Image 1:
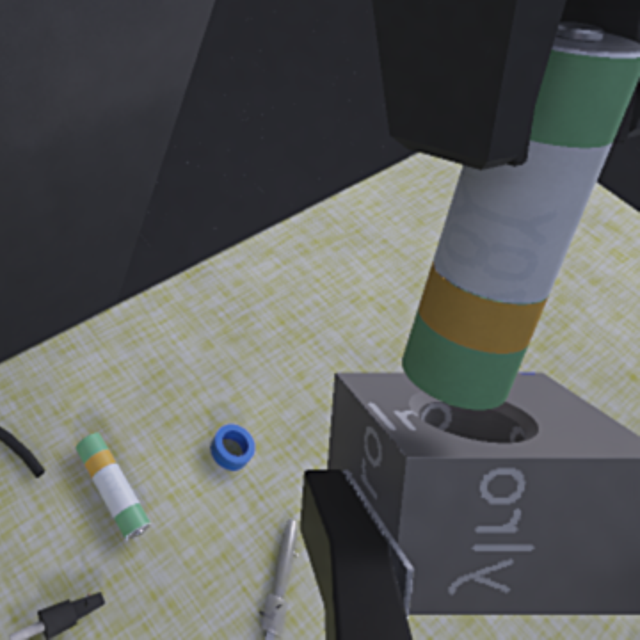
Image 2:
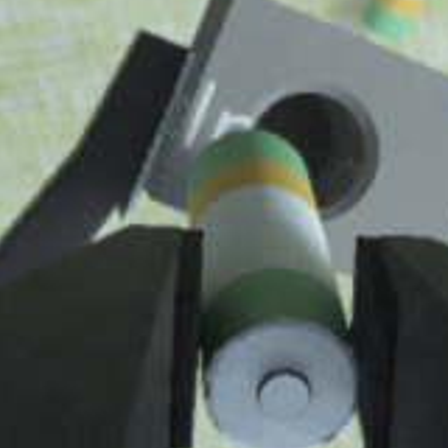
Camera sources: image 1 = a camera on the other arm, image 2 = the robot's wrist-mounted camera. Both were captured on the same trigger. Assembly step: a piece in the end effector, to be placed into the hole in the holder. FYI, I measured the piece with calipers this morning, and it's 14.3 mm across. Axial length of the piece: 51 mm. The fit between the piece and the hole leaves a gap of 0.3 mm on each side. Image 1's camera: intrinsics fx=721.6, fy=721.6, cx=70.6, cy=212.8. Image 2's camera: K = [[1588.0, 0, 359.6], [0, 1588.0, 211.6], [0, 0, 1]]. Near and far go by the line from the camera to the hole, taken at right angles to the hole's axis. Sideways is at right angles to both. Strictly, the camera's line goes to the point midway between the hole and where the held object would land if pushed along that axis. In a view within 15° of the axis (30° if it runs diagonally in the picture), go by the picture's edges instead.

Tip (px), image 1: (452, 377)
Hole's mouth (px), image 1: (471, 414)
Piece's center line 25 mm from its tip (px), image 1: (506, 228)
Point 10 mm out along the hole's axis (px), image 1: (478, 354)
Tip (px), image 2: (247, 185)
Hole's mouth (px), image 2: (309, 152)
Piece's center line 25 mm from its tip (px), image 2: (262, 273)
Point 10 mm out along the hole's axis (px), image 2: (323, 159)
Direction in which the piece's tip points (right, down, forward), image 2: [-0.13, -0.38, 0.92]
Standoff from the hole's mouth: 9.0 mm
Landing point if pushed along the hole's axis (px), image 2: (237, 177)
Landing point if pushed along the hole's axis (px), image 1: (446, 433)
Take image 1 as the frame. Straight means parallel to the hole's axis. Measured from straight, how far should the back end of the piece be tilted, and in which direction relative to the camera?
12°, away from the camera
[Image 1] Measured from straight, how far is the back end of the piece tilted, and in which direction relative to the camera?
12°, toward the camera
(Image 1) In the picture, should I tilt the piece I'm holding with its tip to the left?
No
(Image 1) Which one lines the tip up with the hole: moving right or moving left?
Right
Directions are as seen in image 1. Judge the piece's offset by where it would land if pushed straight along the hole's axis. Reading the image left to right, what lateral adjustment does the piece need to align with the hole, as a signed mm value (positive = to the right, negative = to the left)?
+3.0 mm
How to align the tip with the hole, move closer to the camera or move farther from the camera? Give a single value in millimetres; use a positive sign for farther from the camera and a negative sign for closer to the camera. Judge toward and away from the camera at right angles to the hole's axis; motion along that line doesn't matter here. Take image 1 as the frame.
+9.0
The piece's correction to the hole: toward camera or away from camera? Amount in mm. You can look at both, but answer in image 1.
Away from camera, 9.0 mm.
